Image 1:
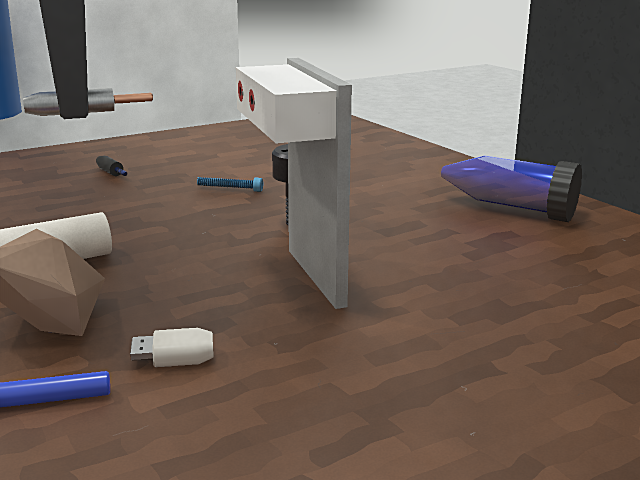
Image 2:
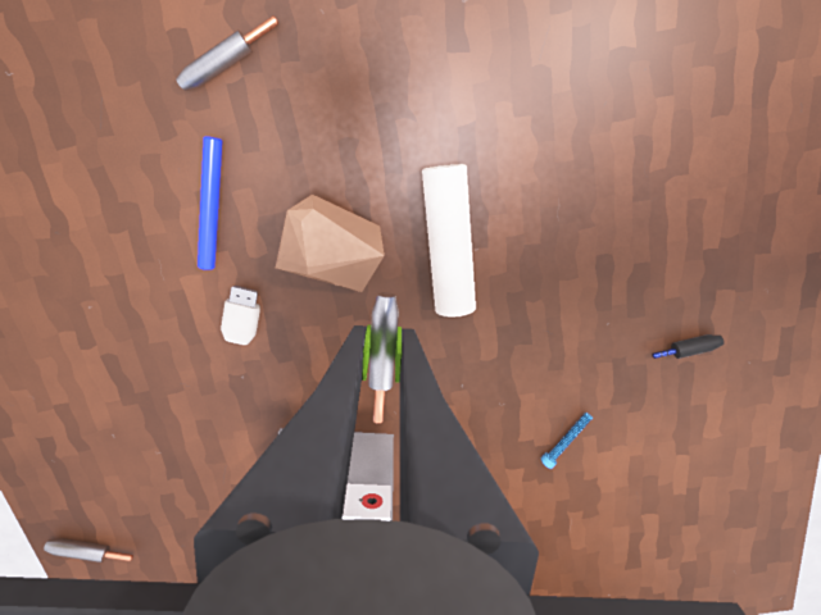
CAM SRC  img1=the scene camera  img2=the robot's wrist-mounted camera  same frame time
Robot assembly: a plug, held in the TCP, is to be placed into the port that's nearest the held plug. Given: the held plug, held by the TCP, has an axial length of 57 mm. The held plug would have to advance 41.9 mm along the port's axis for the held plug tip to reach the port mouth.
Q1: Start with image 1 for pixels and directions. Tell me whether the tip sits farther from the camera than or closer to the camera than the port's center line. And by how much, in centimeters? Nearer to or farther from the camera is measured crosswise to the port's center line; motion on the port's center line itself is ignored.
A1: 0.0 cm

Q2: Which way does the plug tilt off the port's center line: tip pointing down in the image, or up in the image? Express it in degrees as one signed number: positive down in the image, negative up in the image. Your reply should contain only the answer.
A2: 0

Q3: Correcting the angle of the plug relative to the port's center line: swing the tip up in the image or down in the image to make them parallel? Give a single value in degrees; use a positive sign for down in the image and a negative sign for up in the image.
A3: 0
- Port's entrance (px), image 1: (240, 91)
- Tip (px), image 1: (152, 96)
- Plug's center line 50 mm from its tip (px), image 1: (39, 104)
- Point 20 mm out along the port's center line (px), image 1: (199, 93)
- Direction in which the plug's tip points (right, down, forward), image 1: [0.94, -0.12, 0.31]
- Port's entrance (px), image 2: (372, 501)
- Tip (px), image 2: (377, 421)
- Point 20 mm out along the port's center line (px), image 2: (374, 464)
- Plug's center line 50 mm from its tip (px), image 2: (385, 311)
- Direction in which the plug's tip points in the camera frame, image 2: [-0.08, 0.94, 0.33]
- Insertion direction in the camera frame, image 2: [-0.08, 0.94, 0.33]
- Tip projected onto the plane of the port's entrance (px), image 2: (372, 500)
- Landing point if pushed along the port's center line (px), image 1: (240, 91)
